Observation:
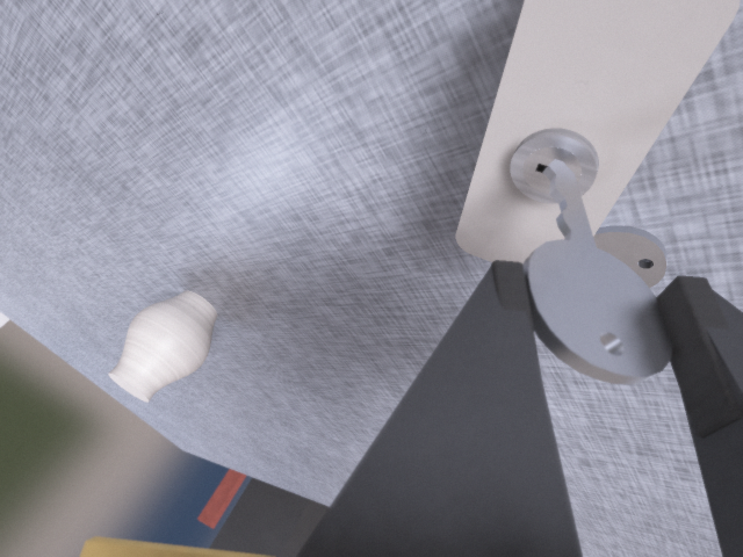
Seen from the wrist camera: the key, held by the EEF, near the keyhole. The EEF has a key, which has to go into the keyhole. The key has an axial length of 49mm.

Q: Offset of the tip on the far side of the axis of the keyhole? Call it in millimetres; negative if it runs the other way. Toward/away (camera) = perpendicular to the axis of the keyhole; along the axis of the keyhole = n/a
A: -3.6

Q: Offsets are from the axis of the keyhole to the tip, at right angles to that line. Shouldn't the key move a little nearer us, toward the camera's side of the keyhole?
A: No

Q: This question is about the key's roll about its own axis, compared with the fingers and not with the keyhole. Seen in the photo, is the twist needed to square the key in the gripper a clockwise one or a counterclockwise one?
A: It's a counterclockwise twist.

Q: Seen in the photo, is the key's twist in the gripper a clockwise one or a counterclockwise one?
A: It's a clockwise twist.

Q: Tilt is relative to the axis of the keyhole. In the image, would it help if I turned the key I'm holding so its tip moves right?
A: Yes

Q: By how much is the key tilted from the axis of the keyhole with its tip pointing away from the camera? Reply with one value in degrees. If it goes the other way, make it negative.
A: -1

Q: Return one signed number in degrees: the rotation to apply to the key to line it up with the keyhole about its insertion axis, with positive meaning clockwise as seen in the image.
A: -15

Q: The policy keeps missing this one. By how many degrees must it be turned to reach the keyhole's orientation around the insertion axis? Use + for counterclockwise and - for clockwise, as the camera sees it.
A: 15°

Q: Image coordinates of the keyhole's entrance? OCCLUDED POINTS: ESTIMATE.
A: (551, 171)

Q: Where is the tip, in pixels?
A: (556, 163)

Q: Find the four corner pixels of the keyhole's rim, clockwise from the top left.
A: (538, 163), (567, 172), (564, 179), (535, 170)

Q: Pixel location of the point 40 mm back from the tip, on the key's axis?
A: (599, 325)

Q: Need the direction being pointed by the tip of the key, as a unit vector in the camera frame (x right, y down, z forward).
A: [0.09, -0.80, 0.60]

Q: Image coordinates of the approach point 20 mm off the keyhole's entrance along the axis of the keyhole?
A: (528, 230)

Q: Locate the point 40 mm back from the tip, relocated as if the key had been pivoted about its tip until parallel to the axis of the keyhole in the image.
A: (503, 302)

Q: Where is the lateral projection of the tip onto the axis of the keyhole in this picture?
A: (549, 176)
